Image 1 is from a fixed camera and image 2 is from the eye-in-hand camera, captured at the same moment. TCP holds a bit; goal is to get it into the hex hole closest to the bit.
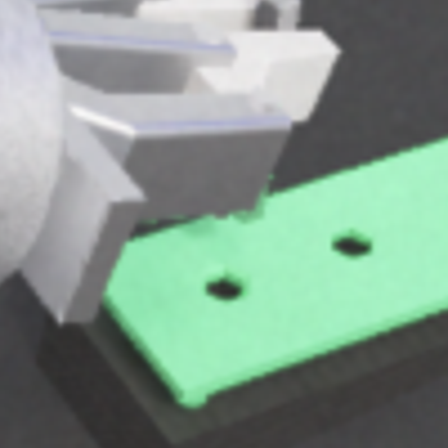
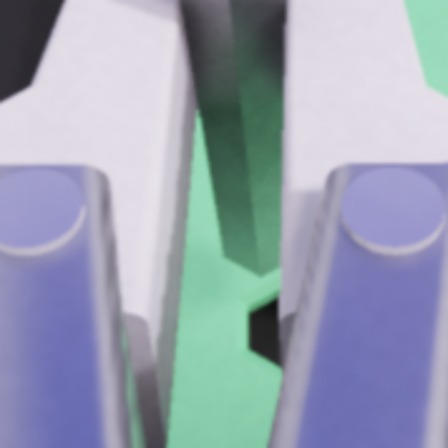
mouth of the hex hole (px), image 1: (225, 283)
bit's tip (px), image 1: (243, 211)
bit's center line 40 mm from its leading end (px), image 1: (277, 5)
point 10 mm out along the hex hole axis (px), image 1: (232, 235)
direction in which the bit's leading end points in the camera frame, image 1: [-0.16, 0.76, 0.63]
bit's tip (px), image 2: (261, 238)
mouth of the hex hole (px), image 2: (284, 324)
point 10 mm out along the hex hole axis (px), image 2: (281, 282)
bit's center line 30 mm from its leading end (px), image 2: (241, 47)
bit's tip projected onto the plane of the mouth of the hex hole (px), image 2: (268, 296)
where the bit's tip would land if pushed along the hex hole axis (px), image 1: (233, 272)
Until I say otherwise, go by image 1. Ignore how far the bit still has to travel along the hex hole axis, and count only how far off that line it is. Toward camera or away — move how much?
3 mm toward the camera.
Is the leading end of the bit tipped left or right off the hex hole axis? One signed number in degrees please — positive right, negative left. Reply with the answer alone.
0
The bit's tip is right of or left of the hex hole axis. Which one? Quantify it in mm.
right, 1 mm
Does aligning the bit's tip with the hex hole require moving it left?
yes
